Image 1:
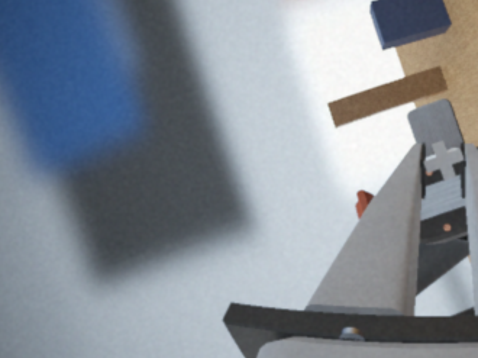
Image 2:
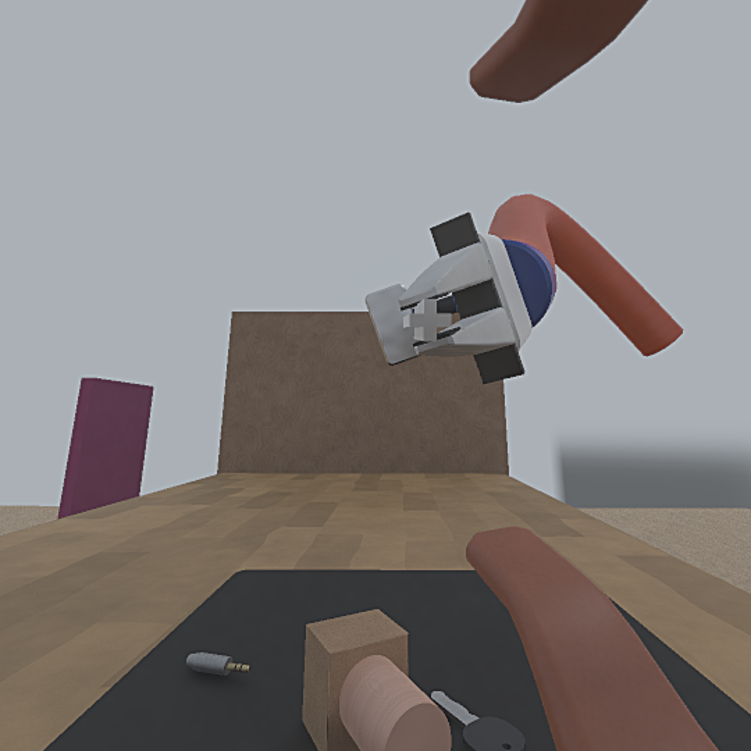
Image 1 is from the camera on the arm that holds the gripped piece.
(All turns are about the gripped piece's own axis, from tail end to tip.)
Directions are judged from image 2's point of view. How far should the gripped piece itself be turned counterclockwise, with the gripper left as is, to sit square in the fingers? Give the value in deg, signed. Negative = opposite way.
19

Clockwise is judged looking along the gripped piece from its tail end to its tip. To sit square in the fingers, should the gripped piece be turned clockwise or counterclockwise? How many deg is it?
19° clockwise

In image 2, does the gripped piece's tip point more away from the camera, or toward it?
Toward

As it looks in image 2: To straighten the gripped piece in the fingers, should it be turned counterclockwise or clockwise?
Counterclockwise
